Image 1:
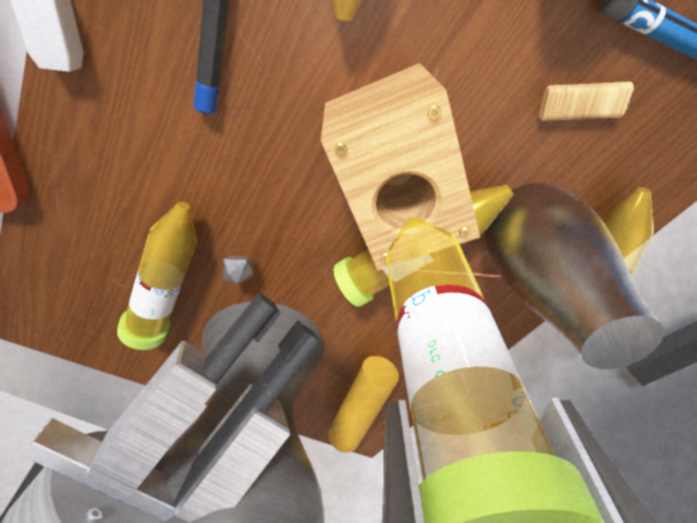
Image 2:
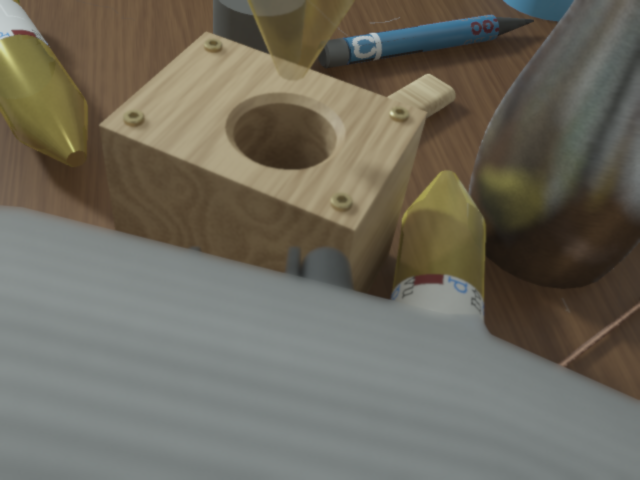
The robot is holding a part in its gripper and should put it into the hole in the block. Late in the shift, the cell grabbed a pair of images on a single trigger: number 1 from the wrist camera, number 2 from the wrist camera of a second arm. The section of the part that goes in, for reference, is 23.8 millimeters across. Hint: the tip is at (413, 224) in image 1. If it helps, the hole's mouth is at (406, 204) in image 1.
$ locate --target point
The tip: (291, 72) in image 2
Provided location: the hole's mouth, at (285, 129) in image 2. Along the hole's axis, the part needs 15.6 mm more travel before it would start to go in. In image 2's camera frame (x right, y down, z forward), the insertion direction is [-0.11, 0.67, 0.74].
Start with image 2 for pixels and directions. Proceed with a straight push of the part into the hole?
Yes. It's lined up and straight, so push it straight in.
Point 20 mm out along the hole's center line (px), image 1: (414, 230)
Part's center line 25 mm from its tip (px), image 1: (425, 264)
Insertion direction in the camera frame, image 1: [-0.02, -0.58, 0.81]
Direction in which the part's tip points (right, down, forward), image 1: [-0.02, -0.58, 0.81]
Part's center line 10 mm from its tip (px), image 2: (295, 31)
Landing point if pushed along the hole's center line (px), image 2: (286, 128)
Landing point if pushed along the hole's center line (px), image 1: (407, 204)
